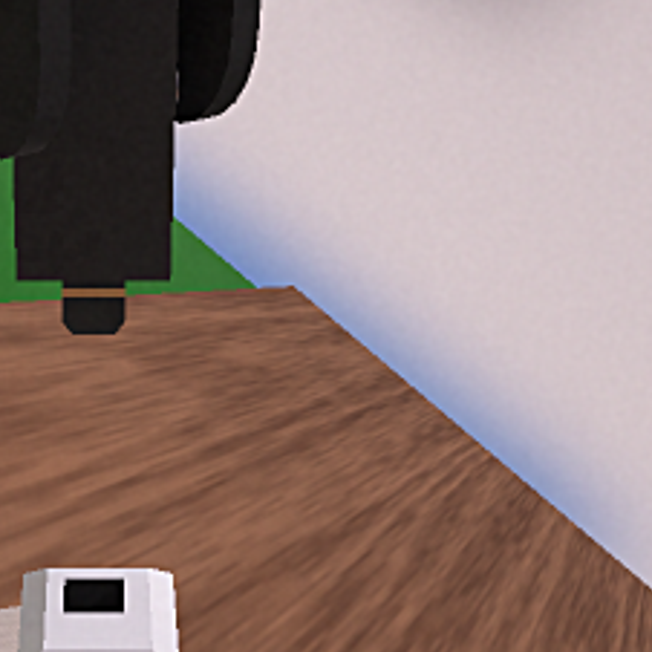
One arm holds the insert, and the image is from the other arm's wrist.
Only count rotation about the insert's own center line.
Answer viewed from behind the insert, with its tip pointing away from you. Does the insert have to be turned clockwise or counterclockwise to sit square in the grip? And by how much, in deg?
counterclockwise, 31°
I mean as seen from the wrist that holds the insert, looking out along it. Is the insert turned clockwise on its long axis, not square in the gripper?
yes
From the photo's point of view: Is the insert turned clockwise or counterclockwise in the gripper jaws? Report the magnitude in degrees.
clockwise, 31°
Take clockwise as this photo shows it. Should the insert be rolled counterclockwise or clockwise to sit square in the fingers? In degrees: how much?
counterclockwise, 31°
